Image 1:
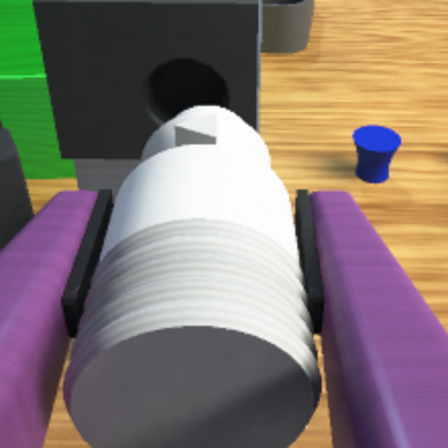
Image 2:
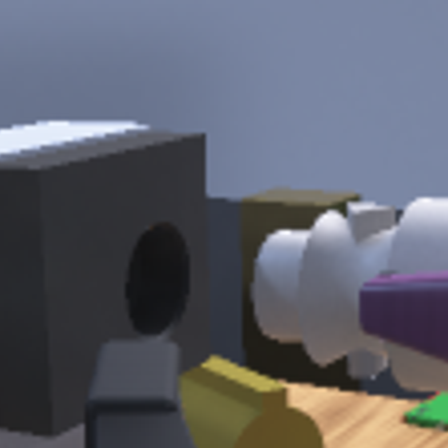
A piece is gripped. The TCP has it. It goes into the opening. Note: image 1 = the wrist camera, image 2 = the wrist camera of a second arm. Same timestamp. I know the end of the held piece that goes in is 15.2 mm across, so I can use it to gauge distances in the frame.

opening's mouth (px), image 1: (185, 97)
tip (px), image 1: (207, 141)
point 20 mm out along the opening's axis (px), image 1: (175, 155)
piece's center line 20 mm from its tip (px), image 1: (203, 216)
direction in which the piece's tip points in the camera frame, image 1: [-0.06, -0.47, 0.88]
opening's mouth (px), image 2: (159, 282)
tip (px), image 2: (275, 285)
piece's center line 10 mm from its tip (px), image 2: (342, 289)
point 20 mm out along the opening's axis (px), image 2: (286, 295)
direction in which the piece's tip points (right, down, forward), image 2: [-0.88, -0.06, 0.48]
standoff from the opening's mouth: 15.8 mm
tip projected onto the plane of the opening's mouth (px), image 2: (178, 275)
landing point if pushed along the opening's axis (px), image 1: (212, 97)

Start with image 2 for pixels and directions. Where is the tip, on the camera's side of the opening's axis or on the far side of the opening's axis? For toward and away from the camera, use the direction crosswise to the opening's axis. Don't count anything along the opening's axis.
far side

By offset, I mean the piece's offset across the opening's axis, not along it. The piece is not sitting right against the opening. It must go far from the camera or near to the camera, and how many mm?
Near to the camera, by 5.0 mm.

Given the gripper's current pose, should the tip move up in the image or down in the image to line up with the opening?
down

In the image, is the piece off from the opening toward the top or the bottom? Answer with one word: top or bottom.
top

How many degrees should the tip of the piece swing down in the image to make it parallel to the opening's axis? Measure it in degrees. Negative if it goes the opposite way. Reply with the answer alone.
-2

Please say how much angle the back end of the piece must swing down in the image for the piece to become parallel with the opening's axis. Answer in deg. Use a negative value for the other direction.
2
